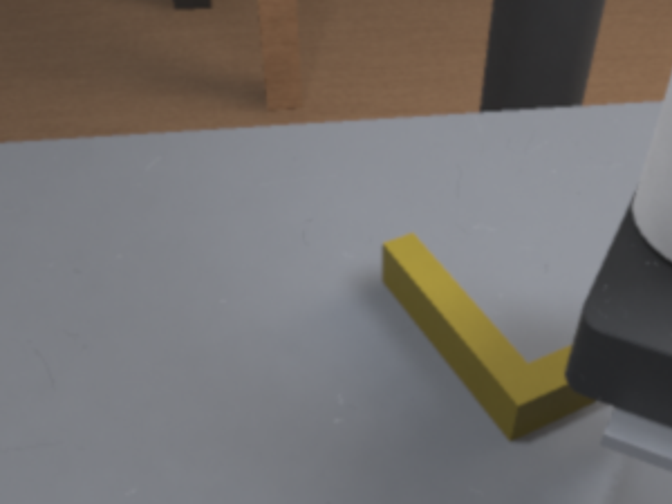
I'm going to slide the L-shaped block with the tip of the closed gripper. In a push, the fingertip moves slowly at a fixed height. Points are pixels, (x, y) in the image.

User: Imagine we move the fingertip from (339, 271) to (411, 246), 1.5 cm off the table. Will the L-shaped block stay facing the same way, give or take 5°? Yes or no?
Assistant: No
